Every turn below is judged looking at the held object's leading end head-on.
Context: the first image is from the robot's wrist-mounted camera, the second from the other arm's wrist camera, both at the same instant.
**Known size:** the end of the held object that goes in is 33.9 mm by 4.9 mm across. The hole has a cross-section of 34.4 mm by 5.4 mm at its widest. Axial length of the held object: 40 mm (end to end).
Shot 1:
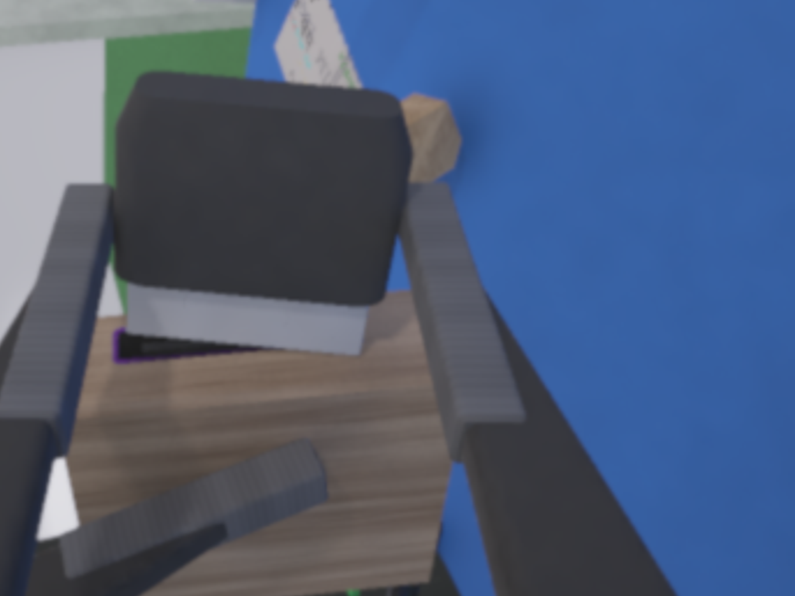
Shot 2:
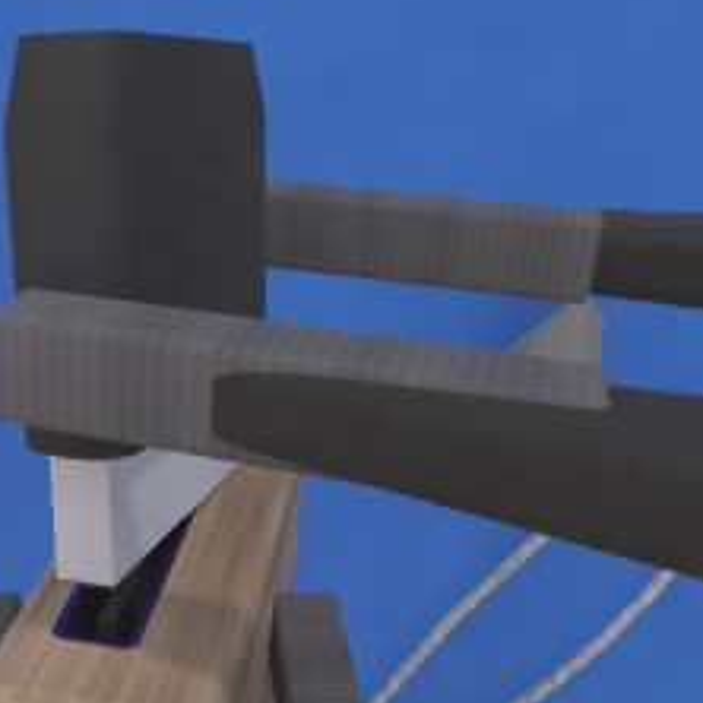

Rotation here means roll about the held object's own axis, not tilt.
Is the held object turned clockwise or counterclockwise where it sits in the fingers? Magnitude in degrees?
Counterclockwise, 2°
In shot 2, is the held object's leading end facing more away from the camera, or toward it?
Away
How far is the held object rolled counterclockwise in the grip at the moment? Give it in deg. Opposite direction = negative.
2
